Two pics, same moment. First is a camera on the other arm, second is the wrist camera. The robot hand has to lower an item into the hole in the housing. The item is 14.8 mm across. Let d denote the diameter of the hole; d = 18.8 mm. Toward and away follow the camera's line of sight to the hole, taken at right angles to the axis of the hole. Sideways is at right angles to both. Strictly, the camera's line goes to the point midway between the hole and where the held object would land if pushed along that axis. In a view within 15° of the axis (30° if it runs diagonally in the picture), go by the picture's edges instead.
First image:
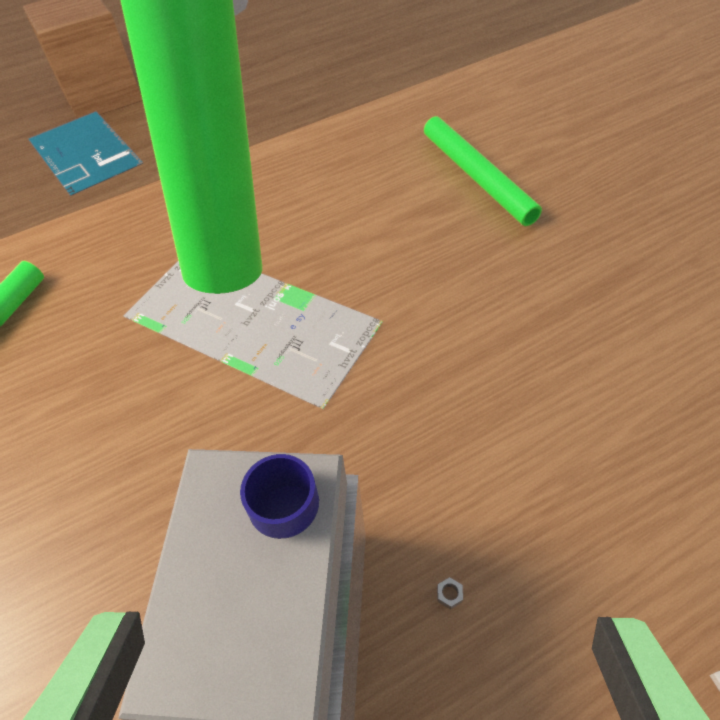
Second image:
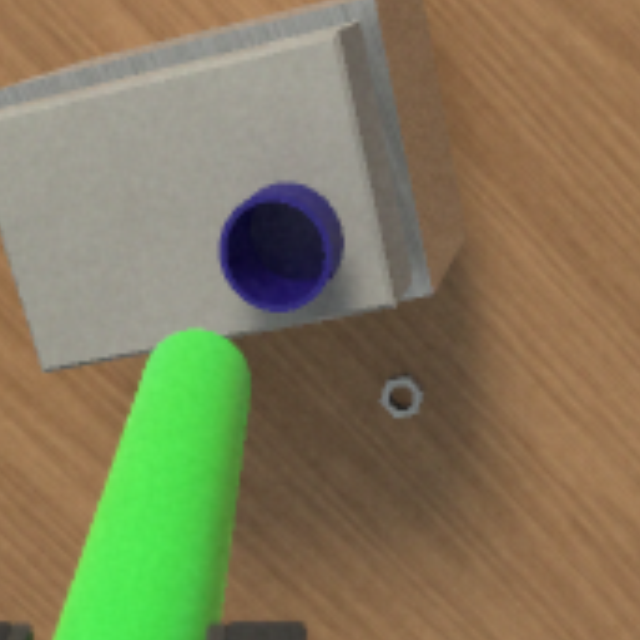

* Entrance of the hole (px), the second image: [274, 254]
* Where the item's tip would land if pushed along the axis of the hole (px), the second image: [315, 255]
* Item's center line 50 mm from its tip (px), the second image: [165, 522]
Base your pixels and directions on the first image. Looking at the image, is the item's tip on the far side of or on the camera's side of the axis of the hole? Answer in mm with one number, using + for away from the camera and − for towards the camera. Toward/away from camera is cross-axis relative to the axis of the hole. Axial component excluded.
6.0
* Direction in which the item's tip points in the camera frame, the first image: [-0.02, 0.73, 0.68]
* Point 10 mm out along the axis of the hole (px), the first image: [271, 472]
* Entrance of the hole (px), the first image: [277, 487]
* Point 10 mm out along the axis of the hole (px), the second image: [262, 266]
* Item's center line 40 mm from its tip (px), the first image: [183, 32]
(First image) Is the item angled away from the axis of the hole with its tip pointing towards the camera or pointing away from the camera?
Towards
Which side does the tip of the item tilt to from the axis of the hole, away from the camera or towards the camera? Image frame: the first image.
Towards
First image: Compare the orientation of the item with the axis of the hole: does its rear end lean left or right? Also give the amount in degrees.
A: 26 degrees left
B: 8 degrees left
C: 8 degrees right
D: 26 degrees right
C
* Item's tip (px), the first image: [222, 270]
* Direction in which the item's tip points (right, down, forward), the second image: [0.00, -0.47, 0.88]
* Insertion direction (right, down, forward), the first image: [0.05, 0.59, 0.81]
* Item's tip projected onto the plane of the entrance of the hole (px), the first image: [286, 464]
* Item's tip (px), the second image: [197, 382]
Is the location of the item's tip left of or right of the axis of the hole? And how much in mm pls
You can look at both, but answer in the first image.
Right, 4.7 mm
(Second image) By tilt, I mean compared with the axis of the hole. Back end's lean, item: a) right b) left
a
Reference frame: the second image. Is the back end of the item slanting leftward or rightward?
It slants rightward.
